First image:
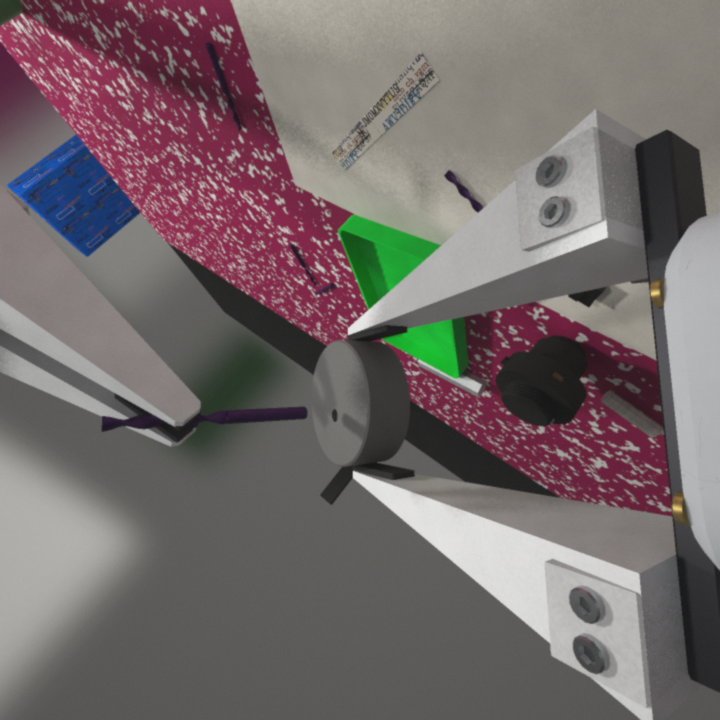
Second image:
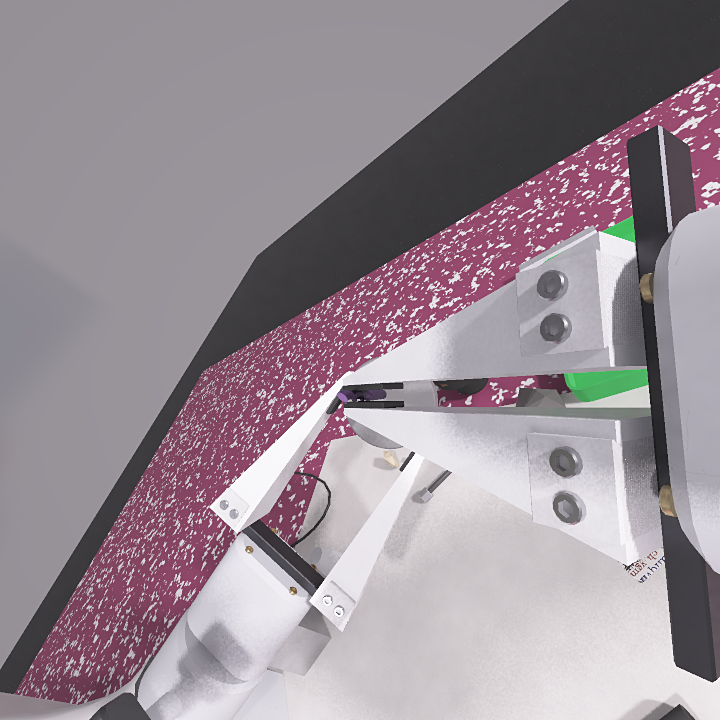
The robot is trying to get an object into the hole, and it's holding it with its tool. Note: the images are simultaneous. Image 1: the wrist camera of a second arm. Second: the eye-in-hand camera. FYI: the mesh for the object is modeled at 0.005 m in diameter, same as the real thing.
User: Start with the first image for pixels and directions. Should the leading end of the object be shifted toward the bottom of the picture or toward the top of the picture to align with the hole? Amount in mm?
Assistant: 1.8 mm down
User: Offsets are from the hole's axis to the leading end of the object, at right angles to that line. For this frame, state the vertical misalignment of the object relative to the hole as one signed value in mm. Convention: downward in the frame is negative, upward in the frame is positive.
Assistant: +1.8 mm
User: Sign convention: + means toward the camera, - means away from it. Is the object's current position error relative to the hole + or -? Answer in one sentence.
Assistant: The error is -.
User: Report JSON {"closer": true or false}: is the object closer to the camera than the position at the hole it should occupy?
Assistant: {"closer": false}
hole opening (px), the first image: (334,415)
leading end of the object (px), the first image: (305,412)
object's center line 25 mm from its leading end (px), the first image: (241,416)
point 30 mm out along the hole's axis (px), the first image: (261,420)
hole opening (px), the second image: (381,394)
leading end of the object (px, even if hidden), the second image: (381,394)
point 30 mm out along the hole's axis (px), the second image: (368,395)
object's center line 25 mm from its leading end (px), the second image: (370,395)
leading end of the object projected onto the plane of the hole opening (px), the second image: (386,393)
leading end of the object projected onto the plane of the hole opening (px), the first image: (332,411)
